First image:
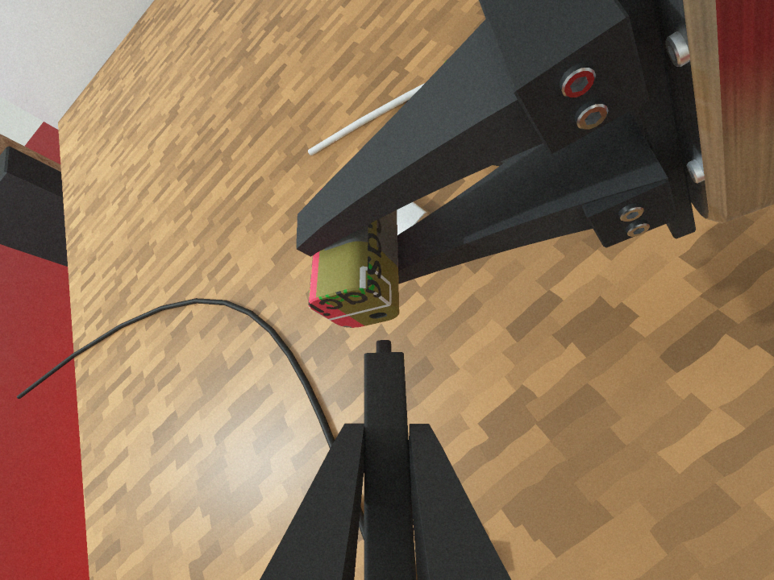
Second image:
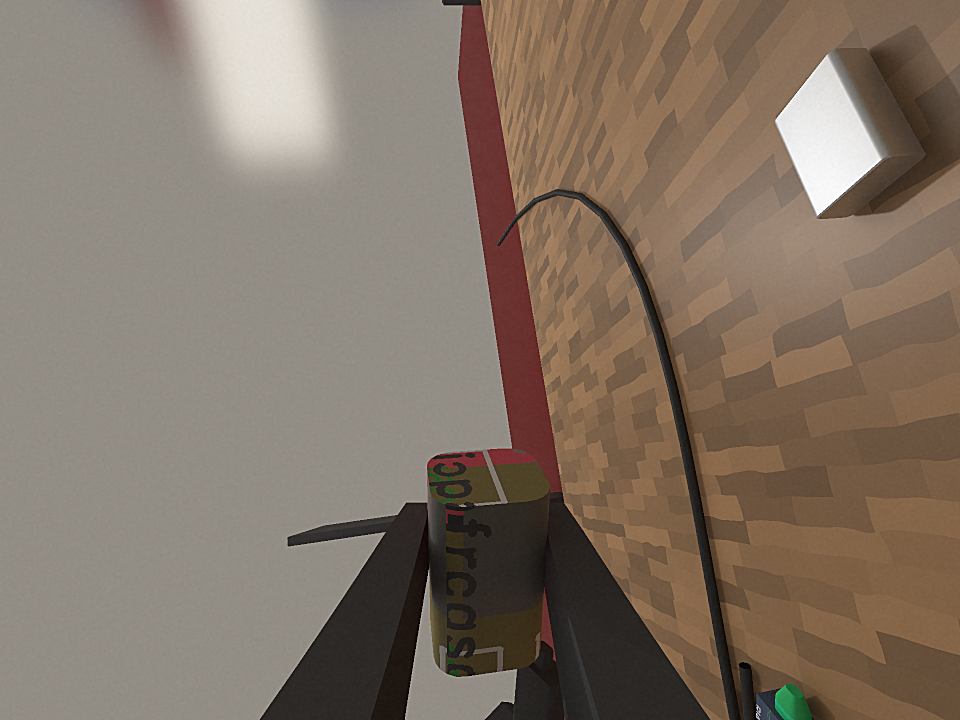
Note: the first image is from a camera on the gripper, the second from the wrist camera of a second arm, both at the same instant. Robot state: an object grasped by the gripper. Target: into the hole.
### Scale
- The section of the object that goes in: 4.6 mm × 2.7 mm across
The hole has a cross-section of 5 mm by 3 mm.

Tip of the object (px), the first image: [383, 341]
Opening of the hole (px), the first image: [378, 315]
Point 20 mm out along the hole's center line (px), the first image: [377, 383]
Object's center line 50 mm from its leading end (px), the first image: [388, 532]
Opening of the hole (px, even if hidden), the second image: [514, 643]
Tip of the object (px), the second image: [544, 647]
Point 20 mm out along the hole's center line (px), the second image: [511, 712]
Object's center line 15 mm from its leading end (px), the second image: [539, 700]
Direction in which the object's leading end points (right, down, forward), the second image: [0.05, -0.97, -0.24]
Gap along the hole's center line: 5 mm
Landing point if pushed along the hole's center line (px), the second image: [545, 629]
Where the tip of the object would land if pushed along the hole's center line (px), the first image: [383, 326]

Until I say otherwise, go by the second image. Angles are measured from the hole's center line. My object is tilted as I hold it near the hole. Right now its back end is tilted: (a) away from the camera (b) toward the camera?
b

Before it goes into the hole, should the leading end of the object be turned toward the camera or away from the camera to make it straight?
toward

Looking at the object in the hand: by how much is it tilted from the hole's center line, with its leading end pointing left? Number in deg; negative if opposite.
-2

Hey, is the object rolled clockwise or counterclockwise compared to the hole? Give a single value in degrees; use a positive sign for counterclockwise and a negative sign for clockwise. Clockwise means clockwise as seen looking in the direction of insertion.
-29

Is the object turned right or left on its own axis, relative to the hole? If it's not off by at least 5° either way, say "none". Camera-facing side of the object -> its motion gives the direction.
Right

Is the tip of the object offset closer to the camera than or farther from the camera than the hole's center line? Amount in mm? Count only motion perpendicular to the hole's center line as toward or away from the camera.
Farther, 5 mm

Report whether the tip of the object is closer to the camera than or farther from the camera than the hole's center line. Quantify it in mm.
Farther, 5 mm

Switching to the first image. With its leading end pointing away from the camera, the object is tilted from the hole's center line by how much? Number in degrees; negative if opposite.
+4

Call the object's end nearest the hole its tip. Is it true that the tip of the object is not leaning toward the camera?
Yes

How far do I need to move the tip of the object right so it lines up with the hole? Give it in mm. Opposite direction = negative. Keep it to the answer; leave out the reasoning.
-2
